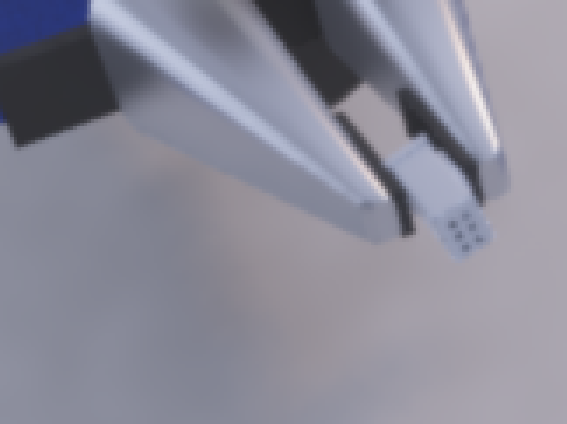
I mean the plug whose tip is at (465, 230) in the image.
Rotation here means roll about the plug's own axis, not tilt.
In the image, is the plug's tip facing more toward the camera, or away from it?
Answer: toward
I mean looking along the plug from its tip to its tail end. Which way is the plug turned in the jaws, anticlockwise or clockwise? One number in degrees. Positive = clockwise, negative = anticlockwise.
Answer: -15
